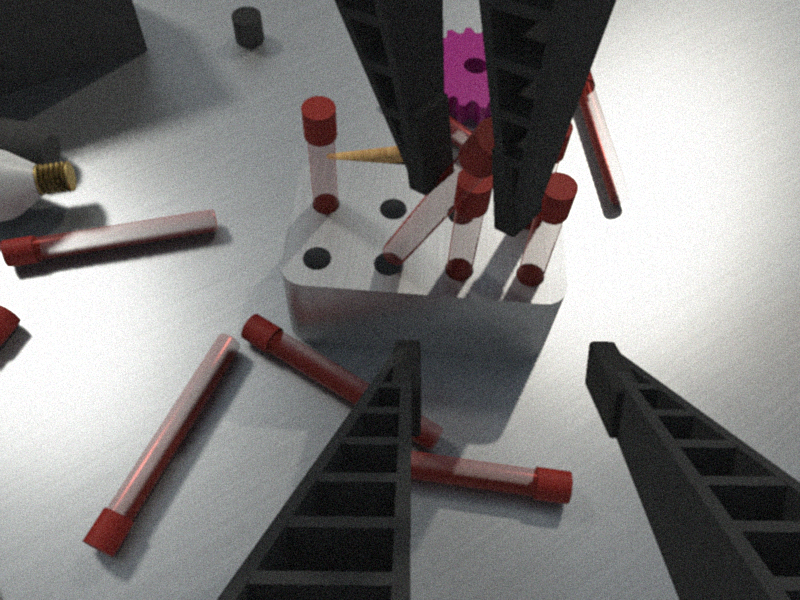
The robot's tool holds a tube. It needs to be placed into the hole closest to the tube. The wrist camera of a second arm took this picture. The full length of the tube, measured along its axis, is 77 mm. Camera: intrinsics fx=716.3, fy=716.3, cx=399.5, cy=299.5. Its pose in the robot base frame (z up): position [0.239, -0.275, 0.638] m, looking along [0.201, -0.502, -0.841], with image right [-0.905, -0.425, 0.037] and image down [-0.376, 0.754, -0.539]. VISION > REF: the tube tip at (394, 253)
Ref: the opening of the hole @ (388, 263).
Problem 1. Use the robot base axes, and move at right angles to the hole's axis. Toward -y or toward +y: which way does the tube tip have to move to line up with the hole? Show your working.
Move to the right ≈ -1.9 mm, along [-0.92, -0.40, 0.00]
Move away from the viewer ≈ -2.4 mm, along [0.40, -0.92, 0.00]
y: -1.9 × -0.4 + -2.4 × -0.92 = 3.0 mm
Answer: +y

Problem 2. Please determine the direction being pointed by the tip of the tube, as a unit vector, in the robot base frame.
[0.36, -0.11, -0.93]

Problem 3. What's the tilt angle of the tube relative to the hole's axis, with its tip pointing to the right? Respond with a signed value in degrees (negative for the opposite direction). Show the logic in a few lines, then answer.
Tip at (394, 253)
50 mm back along its center line: (452, 187)
If it were straight, that would be at (400, 140)
The difference has a component of 54.0 px to the right
At about 3.85 px/mm, that's 54.0 / 3.85 = 14.0 mm
Its upper end leans asin(14.0 / 50) = 16° that way, so its tip points to the left
Answer: -16

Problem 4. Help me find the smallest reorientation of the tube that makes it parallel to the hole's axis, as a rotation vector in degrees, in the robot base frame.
[7, 21, 0]

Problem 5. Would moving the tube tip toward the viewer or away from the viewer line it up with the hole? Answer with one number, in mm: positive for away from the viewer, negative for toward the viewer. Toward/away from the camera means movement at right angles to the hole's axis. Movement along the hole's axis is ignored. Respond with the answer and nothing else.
-2.4

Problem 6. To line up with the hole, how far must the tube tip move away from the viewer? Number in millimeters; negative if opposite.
-2.4

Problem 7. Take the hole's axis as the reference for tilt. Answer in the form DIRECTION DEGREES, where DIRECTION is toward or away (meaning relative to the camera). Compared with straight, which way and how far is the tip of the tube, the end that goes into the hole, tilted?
away 15

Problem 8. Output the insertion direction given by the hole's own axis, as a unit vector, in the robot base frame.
[0.00, 0.00, -1.00]

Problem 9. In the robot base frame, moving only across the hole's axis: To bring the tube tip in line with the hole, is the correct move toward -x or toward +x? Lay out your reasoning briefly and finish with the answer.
Move to the right ≈ -1.9 mm, along [-0.92, -0.40, 0.00]
Move away from the viewer ≈ -2.4 mm, along [0.40, -0.92, 0.00]
x: -1.9 × -0.92 + -2.4 × 0.4 = 0.8 mm
Answer: +x

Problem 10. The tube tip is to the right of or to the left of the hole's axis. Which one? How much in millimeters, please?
right, 1.9 mm

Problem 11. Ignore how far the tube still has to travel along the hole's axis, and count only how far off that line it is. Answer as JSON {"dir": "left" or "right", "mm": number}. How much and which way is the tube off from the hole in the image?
{"dir": "right", "mm": 1.9}
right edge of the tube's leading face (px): (405, 255)
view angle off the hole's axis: 36°
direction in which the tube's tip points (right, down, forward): [-0.31, 0.28, 0.91]
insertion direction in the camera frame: [-0.04, 0.54, 0.84]
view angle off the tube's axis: 27°
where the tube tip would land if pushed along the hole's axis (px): (394, 258)
